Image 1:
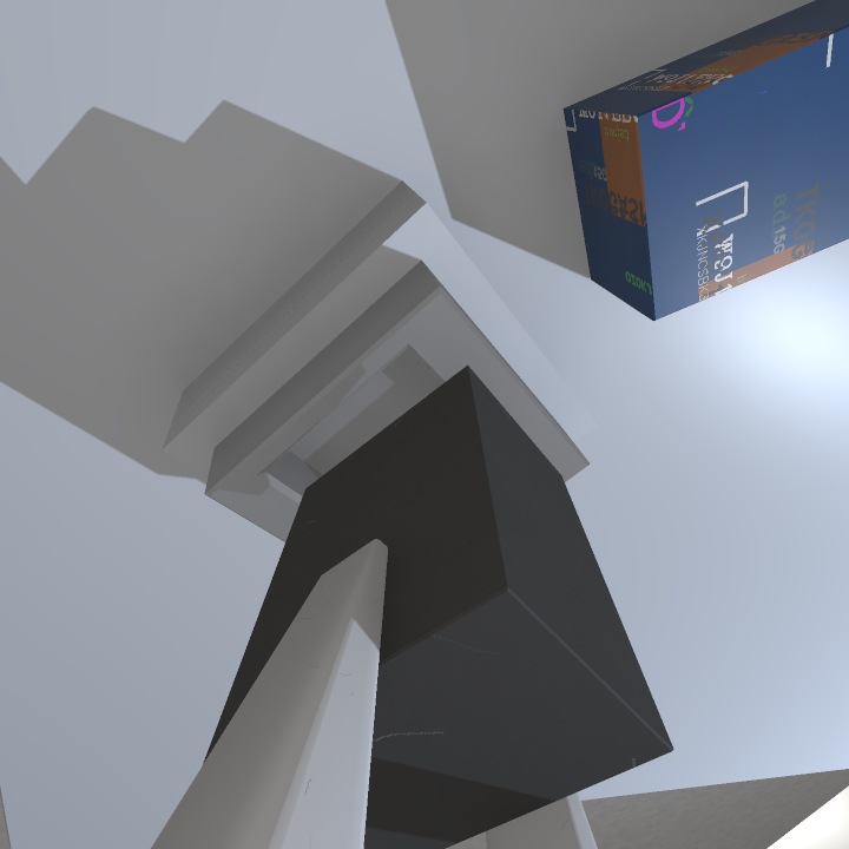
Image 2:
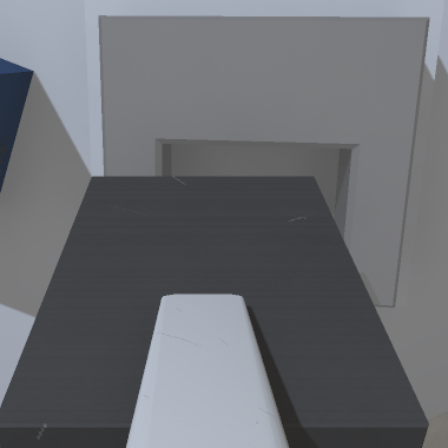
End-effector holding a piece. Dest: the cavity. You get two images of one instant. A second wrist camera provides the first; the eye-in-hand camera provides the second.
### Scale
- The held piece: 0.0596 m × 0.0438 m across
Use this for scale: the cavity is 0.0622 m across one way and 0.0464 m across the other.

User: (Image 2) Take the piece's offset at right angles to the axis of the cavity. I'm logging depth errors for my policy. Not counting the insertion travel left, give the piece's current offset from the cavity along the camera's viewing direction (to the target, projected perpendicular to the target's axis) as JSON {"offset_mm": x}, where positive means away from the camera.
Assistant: {"offset_mm": 1.5}
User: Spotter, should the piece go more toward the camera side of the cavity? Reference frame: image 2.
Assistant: Yes
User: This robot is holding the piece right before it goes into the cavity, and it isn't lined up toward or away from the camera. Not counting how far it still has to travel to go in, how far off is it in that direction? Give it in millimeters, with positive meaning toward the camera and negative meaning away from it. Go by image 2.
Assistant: -1.5 mm
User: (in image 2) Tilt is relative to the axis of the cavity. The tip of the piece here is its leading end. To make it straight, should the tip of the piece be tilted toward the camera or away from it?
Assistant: The tip should be tilted 12° away from the camera.
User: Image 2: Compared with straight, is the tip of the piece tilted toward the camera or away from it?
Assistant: The tip is tilted 12° toward the camera.
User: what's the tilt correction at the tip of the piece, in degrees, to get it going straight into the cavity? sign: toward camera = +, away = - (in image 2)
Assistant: -12°
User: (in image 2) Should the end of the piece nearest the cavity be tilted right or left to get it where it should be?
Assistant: right
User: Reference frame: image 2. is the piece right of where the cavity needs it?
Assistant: no
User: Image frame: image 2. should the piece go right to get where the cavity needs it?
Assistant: yes
